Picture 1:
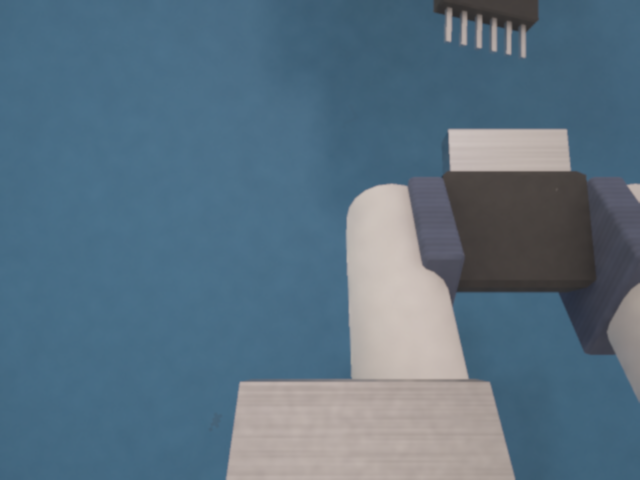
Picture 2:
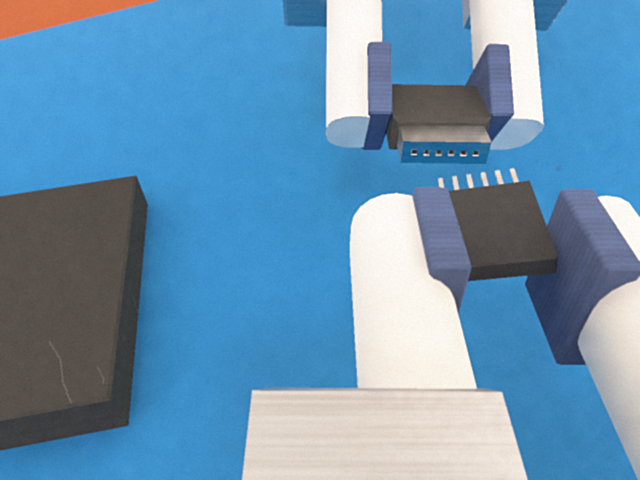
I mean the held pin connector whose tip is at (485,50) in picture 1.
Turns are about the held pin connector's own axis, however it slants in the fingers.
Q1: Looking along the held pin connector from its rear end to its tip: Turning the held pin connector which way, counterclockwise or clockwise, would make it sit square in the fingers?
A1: clockwise
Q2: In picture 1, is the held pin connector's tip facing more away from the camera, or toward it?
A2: toward
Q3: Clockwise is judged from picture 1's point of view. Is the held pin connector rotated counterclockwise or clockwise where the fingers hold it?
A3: clockwise
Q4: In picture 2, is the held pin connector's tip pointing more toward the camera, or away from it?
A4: away
